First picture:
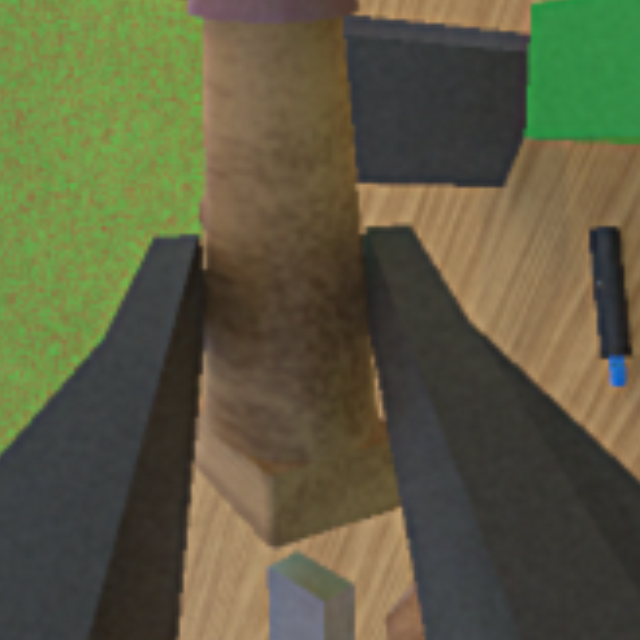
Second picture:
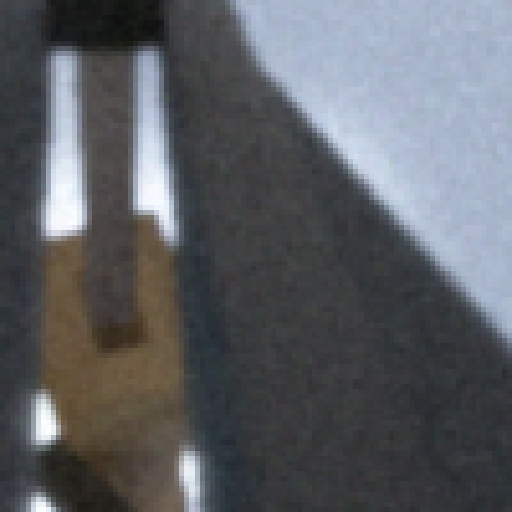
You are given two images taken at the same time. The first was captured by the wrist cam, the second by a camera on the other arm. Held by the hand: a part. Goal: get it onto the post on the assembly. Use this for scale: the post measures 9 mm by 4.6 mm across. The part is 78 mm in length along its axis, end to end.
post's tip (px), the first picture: (310, 575)
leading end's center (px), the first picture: (293, 485)
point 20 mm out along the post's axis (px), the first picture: (308, 409)
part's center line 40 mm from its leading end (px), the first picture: (277, 123)
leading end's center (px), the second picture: (112, 306)
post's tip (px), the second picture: (110, 279)
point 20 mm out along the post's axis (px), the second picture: (112, 372)
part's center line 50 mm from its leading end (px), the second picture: (129, 492)
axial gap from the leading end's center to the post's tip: 10 mm
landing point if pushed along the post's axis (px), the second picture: (111, 256)
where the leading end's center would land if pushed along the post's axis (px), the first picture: (295, 566)

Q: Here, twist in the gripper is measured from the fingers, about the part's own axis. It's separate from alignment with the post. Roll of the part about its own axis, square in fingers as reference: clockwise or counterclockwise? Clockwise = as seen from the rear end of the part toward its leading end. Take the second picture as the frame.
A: counterclockwise

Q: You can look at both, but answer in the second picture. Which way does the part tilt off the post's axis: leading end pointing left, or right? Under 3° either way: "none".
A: none

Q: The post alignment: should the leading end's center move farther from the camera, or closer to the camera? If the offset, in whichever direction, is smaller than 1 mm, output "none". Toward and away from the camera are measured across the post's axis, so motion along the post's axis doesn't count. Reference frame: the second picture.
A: closer

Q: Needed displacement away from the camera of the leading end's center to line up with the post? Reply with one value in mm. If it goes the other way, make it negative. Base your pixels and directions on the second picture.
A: -2

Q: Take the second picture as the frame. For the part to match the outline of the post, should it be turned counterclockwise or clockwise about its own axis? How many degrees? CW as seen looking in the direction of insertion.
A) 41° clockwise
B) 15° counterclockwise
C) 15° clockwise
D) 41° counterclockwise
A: B

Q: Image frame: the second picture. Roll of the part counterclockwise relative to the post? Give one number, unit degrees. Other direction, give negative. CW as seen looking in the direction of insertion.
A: -15
